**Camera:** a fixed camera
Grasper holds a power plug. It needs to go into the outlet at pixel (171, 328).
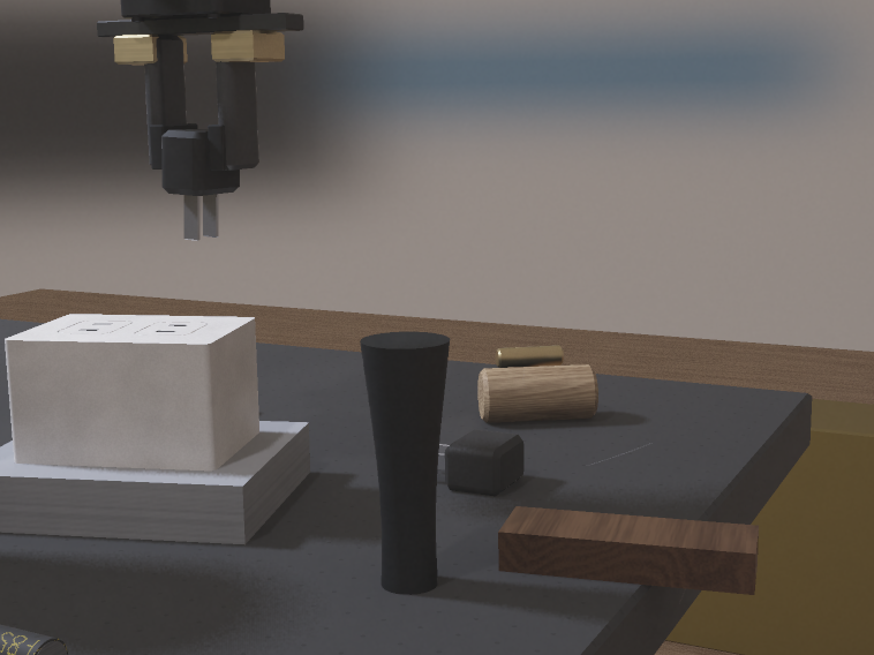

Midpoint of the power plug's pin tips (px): (201, 238)
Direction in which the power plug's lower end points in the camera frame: [-0.04, 0.98, 0.20]
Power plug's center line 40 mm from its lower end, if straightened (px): (196, 136)
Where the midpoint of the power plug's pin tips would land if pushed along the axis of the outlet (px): (205, 320)

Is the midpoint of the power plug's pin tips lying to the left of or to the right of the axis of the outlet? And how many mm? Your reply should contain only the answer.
Right, 13 mm

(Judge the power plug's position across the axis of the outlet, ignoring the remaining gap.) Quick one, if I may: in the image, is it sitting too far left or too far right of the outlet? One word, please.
right

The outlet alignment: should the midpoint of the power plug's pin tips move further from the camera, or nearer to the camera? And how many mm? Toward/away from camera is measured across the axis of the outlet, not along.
Unclear from this view: somewhere between 21 mm nearer and 10 mm nearer. A closer look or another angle would help.

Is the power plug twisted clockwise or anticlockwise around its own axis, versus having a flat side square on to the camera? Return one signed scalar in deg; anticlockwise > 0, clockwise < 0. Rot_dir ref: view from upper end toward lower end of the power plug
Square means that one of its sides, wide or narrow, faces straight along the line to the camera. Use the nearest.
-35

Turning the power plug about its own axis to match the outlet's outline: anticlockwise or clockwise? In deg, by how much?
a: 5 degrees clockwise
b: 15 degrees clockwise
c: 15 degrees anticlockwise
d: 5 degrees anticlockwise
c

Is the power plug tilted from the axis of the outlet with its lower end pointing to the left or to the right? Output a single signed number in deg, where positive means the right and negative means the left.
-3
